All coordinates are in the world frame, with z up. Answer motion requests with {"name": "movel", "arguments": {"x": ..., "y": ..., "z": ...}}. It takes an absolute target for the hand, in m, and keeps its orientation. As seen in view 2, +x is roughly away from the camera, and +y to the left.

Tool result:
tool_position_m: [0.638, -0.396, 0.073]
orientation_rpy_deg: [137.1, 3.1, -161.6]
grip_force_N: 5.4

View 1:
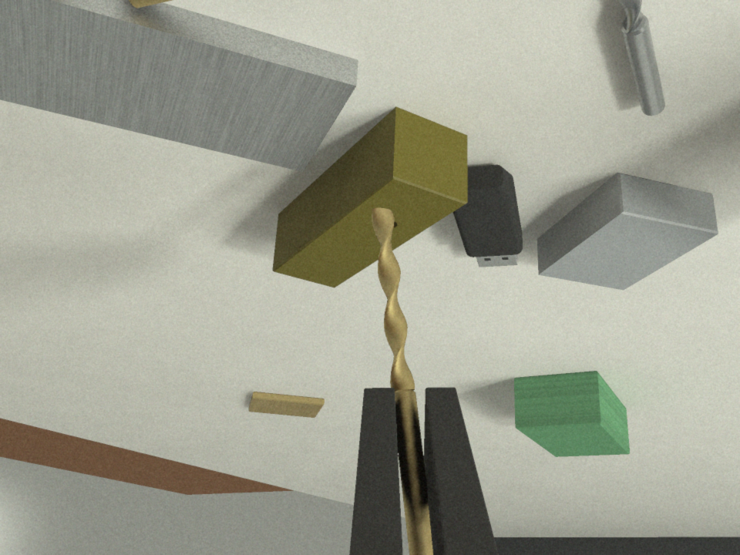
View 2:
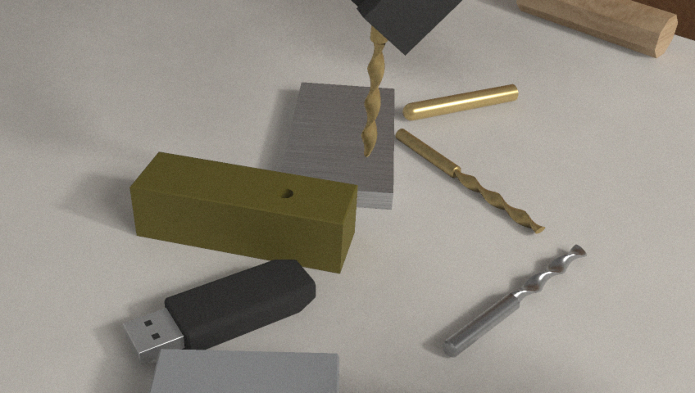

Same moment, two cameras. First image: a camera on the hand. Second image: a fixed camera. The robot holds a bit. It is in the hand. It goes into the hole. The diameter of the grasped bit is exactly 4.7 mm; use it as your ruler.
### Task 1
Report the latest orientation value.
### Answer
[137.1, 3.1, -161.6]
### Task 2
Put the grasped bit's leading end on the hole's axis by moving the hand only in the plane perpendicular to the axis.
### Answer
{"name": "movel", "arguments": {"x": 0.629, "y": -0.372, "z": 0.073}}
